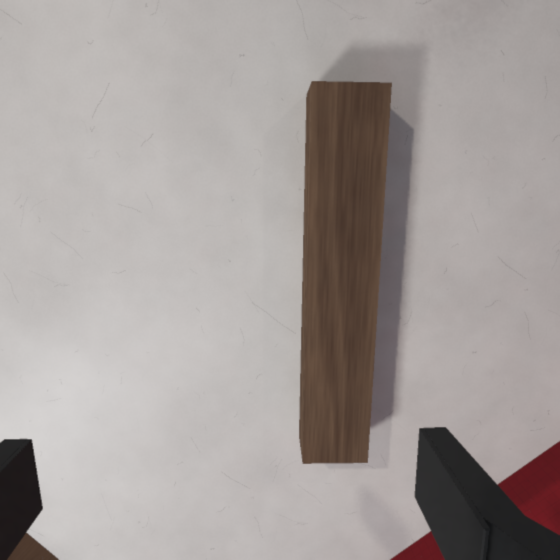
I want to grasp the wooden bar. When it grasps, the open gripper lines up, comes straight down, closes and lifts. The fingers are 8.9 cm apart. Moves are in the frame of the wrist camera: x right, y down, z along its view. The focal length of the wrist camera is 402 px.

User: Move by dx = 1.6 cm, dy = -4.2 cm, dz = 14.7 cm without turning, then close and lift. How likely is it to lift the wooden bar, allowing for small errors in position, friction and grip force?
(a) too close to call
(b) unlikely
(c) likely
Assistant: b

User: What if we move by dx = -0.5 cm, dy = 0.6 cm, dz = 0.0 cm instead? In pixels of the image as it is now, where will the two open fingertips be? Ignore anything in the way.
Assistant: (15, 501) and (394, 489)

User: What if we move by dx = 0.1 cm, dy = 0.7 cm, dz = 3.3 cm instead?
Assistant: (105, 445) and (384, 437)
